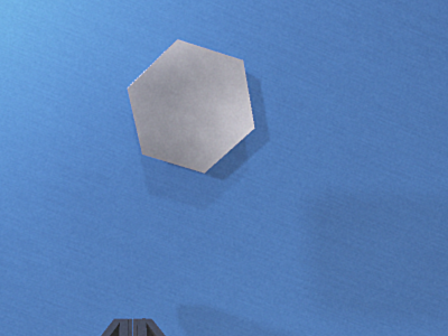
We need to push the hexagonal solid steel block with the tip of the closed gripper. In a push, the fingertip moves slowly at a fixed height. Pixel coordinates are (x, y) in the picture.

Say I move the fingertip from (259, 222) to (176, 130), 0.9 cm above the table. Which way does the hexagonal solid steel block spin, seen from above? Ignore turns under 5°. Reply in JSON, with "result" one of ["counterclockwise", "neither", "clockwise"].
{"result": "clockwise"}
